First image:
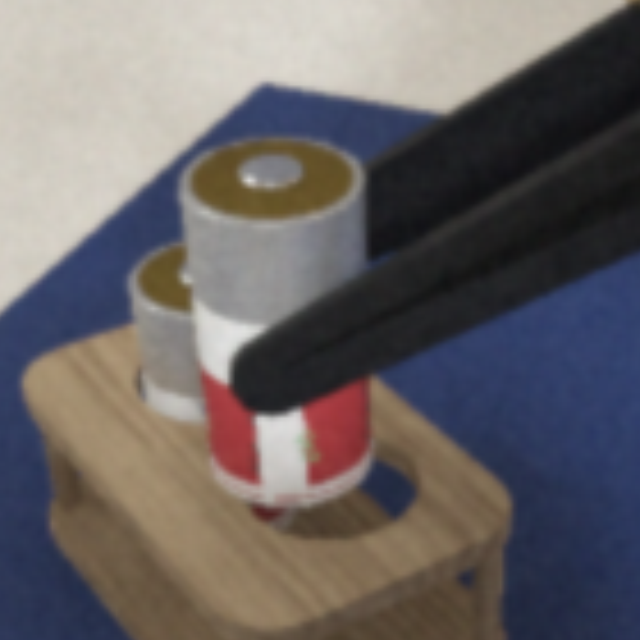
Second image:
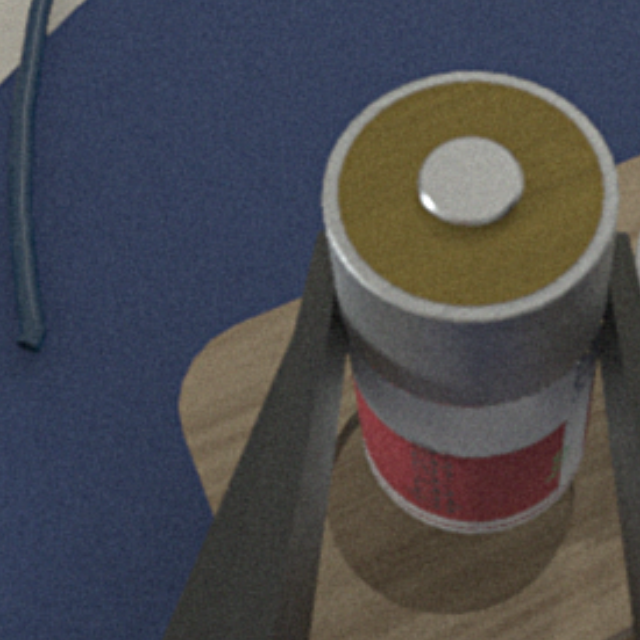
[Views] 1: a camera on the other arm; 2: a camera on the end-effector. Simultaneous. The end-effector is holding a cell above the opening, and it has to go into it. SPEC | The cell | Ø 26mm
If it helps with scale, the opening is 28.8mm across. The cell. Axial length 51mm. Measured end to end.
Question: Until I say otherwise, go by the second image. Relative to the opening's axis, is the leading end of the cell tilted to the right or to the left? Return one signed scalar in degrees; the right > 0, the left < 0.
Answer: 0.5

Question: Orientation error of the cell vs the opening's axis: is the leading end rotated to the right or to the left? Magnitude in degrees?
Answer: Right, 0.5 deg

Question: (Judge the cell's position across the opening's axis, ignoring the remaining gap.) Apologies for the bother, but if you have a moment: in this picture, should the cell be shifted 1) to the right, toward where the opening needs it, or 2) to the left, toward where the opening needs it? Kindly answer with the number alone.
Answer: 2

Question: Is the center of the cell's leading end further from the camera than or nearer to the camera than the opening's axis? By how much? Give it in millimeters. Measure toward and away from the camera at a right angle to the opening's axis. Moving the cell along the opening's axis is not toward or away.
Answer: Further, 5.9 mm

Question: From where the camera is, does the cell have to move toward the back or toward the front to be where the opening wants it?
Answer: front
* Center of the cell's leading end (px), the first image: [291, 456]
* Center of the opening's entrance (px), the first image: [331, 482]
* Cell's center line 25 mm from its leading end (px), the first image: [282, 326]
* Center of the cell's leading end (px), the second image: [474, 421]
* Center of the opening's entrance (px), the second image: [448, 484]
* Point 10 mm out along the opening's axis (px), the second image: [447, 450]
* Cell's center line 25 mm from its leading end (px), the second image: [472, 320]
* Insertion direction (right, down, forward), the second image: [0.01, 0.64, 0.77]
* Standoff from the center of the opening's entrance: 3.9 mm
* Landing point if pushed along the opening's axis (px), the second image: [474, 435]
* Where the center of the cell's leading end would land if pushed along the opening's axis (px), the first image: [293, 475]
